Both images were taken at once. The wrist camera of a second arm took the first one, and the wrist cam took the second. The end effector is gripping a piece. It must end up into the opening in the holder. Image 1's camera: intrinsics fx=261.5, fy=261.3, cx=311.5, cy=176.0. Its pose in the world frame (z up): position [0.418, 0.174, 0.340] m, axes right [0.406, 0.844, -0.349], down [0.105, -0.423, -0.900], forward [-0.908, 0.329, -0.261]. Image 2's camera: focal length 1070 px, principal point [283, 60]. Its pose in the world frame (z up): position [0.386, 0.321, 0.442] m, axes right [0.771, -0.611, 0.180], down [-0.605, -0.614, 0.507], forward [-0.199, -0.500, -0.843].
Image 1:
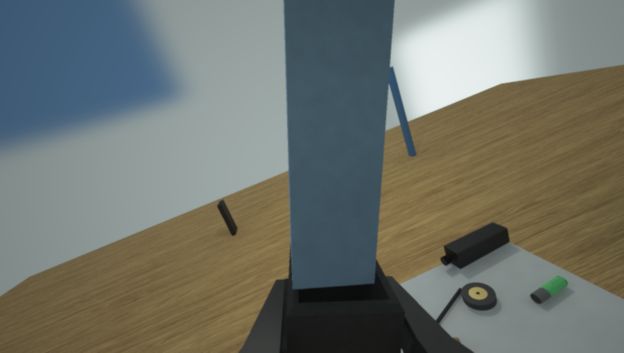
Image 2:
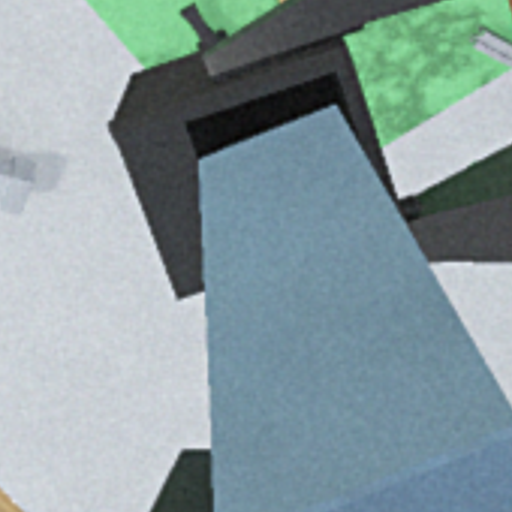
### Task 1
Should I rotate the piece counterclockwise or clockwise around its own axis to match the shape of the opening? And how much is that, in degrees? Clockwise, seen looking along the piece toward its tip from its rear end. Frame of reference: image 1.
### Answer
Clockwise, 3°
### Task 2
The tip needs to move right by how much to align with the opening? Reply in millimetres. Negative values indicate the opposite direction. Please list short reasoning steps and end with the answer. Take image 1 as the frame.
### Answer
Tip at [327, 263], opening at [337, 273]
Gap along the axis ≈ 4.7 mm
Pushed straight in, it lands at [327, 273]
Its miss has a component of 10.3 px left
Scale that way ≈ 2.51 px/mm
Offset = 10.3 / 2.51 = 4.1 mm
So: 4.1
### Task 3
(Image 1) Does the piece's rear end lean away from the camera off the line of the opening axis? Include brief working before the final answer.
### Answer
If it were straight, the piece would be seen about 58° from end-on
It's seen about 56° from end-on
Its rear end leans 58 - 56 = 2° towards the camera, so its tip points away from the camera
So: No
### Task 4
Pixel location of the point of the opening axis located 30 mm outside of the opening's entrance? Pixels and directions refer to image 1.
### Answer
[339, 202]
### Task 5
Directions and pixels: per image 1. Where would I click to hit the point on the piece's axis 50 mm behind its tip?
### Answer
[329, 136]
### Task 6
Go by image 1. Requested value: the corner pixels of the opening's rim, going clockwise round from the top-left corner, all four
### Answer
[297, 254], [366, 252], [390, 299], [298, 302]
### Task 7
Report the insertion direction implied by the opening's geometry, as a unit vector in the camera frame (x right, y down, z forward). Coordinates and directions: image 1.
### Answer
[0.00, 0.97, 0.24]
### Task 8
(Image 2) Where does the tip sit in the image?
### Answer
[293, 196]
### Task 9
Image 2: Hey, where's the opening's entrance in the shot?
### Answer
[285, 169]
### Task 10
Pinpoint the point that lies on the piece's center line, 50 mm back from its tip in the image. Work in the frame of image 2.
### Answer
[326, 302]
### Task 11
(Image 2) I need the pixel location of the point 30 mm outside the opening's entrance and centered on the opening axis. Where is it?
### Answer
[295, 222]
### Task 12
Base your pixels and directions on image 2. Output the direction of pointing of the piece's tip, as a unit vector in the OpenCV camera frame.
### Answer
[-0.09, -0.19, 0.98]
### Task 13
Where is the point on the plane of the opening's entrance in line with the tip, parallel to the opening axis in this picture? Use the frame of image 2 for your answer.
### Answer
[292, 188]
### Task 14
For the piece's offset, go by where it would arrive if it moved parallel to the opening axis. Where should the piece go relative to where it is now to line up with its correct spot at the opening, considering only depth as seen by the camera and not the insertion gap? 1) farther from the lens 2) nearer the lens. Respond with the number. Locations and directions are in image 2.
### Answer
2
